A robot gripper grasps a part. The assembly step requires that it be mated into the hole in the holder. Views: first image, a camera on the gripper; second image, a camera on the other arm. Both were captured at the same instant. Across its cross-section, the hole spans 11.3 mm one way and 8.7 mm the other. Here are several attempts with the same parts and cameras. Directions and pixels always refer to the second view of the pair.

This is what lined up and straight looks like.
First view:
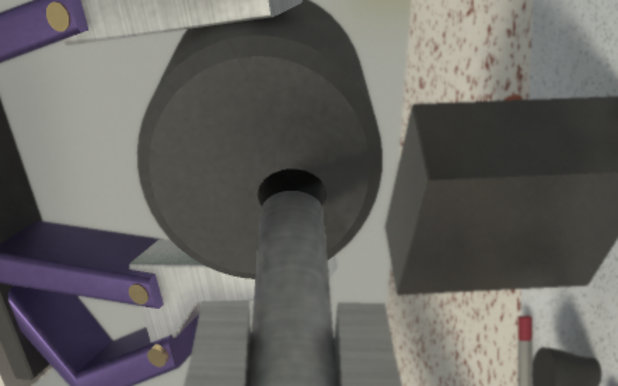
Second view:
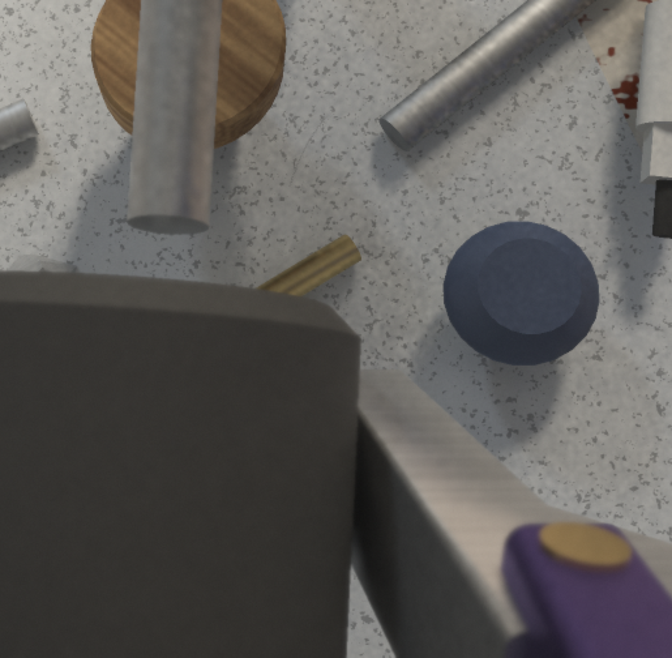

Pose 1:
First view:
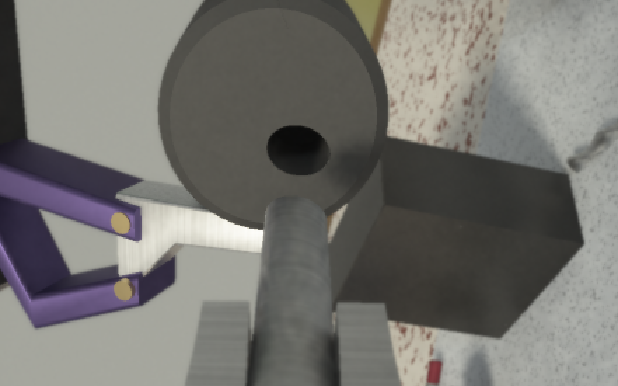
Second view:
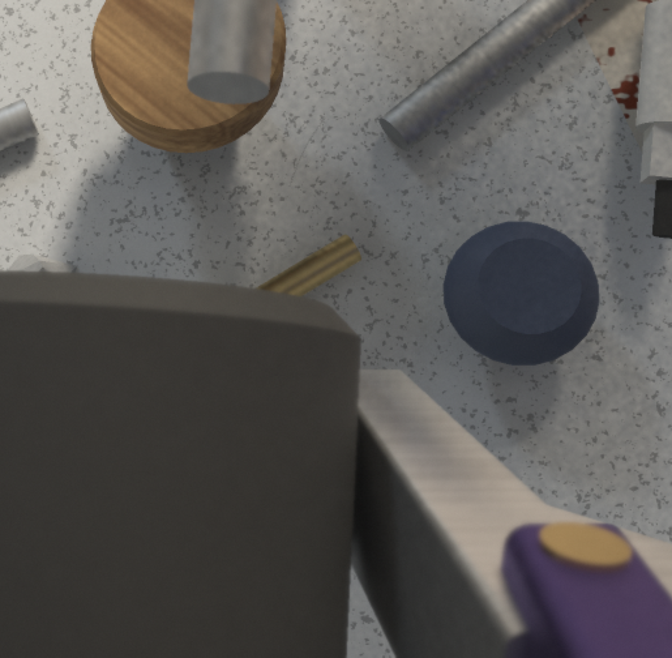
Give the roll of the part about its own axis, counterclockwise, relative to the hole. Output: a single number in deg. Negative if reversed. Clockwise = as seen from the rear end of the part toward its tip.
-3

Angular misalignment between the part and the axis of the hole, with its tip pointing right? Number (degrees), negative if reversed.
-2

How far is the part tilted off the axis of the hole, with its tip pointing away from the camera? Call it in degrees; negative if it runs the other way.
+1
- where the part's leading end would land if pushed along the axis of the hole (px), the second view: (215, 311)
